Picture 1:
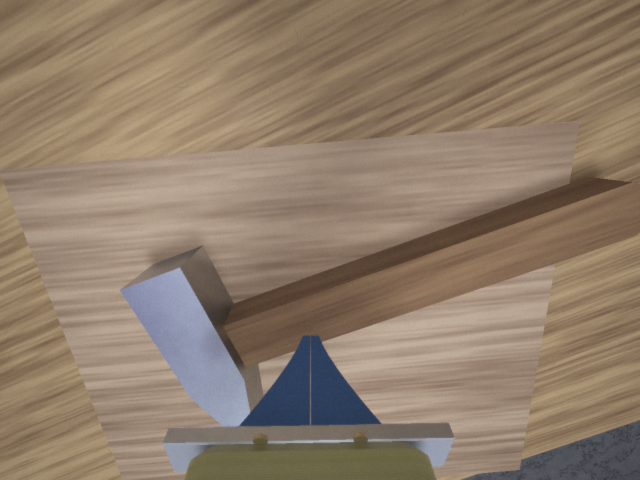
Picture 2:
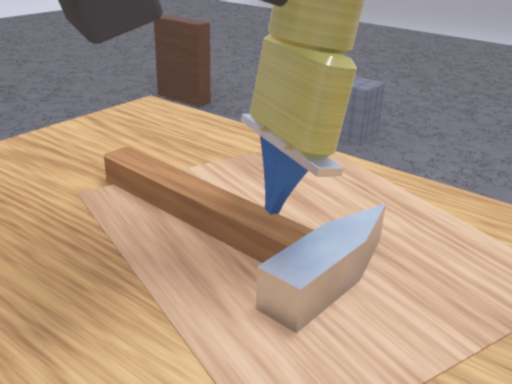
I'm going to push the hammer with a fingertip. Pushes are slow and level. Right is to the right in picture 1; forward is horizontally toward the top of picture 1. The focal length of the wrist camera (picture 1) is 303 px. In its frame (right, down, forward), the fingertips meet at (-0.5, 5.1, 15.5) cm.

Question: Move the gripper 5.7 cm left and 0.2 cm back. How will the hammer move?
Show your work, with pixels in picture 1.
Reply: The push goes from (310, 339) to (199, 345).
In picture 1, it goes mostly left.
The center of mass is at (230, 334). Projected to the push's height, it's at (224, 347).
The push's line passes through the center of mass.
Pushing left, through the center of mass, slides it with almost no turn.
Answer: It slides along with almost no turn.

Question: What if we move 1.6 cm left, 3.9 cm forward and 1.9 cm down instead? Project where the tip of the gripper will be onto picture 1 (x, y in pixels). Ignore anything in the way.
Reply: (280, 256)
